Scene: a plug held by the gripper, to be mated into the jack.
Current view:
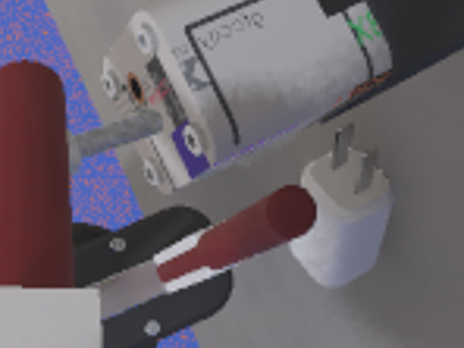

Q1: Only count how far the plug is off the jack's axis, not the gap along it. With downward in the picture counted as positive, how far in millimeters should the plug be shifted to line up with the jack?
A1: -6.9 mm
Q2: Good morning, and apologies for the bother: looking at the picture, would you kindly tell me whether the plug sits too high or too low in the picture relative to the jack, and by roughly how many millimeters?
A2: Too low, by 6.9 mm
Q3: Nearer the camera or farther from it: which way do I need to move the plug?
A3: Farther from it.
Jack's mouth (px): (136, 88)
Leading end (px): (158, 120)
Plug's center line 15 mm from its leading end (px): (83, 145)
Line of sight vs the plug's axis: 57 degrees
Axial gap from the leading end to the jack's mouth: 8.7 mm
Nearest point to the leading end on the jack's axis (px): (97, 104)
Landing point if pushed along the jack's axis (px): (202, 101)
